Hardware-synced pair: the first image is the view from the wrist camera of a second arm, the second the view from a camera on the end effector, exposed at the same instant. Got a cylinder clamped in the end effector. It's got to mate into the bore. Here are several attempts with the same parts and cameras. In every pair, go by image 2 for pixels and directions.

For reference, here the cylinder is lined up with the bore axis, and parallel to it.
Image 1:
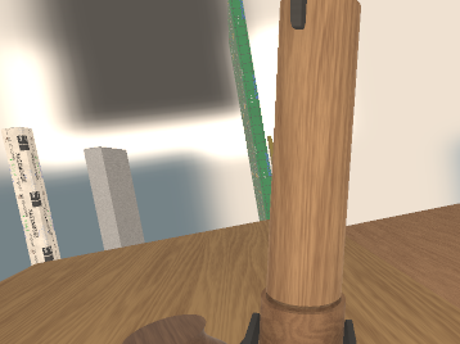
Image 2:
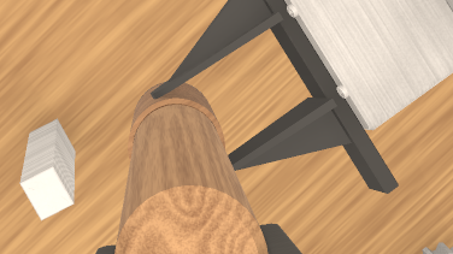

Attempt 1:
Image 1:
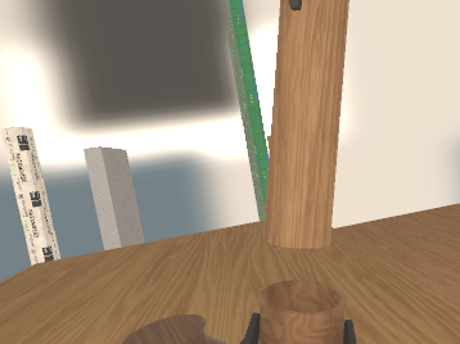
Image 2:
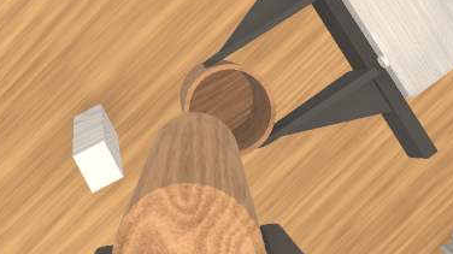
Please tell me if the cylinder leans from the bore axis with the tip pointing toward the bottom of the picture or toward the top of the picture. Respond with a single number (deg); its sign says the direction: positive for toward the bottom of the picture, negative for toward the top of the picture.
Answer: -1.0
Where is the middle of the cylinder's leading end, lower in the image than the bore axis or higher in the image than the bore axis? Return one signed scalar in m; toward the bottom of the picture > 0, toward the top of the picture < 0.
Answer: 0.013
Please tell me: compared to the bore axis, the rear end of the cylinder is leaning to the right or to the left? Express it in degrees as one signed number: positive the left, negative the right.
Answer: 3.6
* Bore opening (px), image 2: (230, 110)

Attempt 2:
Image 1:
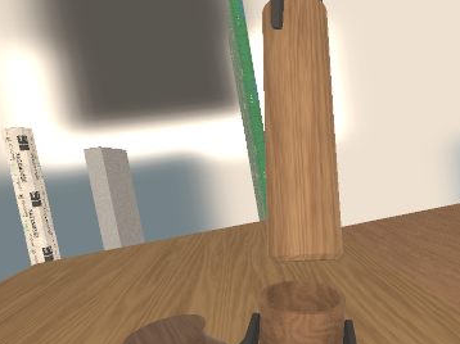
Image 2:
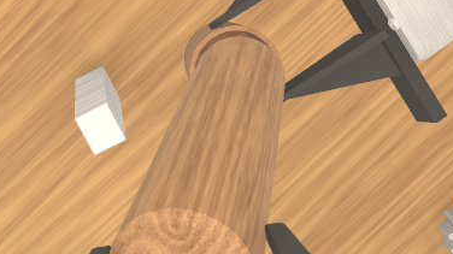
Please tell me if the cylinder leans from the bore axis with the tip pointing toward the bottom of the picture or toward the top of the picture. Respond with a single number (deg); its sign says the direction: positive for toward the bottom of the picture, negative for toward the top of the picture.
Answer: -14.6
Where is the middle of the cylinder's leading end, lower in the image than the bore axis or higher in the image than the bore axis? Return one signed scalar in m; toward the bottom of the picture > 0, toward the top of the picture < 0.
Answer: 0.000
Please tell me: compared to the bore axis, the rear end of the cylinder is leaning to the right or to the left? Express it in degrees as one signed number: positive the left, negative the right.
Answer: 12.3
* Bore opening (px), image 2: (236, 72)

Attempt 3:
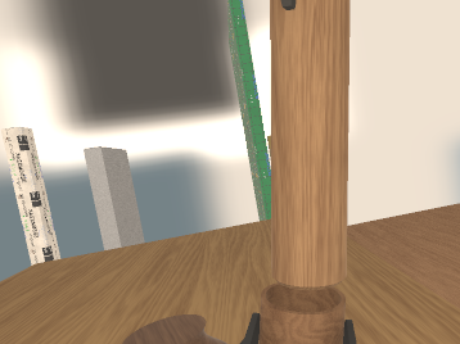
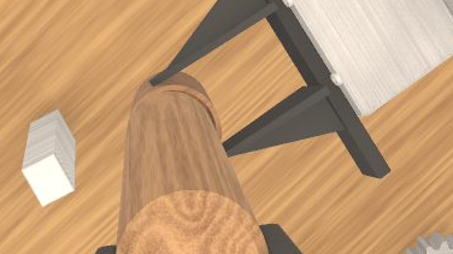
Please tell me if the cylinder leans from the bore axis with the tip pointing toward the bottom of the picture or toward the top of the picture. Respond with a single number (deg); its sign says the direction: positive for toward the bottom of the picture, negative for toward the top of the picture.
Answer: -2.8
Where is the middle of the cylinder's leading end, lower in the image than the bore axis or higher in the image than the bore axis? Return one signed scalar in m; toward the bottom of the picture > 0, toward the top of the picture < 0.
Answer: -0.001
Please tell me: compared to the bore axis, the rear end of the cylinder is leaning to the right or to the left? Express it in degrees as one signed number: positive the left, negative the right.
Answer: -1.3
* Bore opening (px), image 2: (174, 132)

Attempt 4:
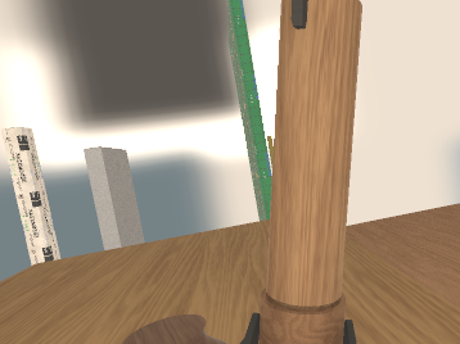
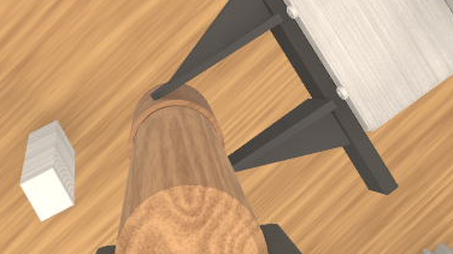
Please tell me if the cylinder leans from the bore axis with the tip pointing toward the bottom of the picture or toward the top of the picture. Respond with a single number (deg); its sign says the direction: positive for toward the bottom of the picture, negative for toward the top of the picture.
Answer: 0.3
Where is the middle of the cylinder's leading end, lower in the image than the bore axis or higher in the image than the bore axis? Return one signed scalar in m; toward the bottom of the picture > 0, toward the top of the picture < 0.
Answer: 0.000
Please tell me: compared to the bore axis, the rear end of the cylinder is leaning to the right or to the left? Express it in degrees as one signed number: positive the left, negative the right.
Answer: 0.0
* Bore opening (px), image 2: (176, 148)

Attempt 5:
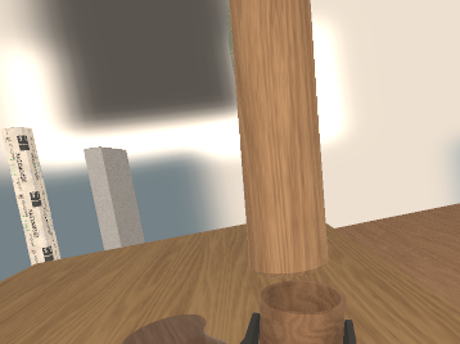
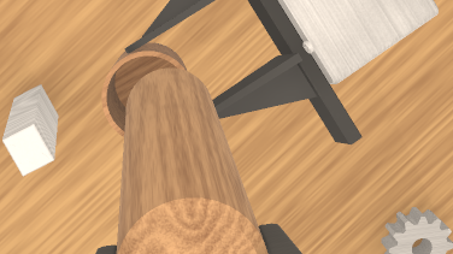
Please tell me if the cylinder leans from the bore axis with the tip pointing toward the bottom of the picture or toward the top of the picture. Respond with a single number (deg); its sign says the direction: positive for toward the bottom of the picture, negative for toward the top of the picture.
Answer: -7.8
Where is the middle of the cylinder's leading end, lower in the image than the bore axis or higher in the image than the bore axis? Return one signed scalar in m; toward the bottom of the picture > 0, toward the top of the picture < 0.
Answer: 0.002
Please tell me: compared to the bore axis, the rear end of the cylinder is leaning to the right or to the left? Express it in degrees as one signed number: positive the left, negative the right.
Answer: -1.4
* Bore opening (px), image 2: (148, 97)
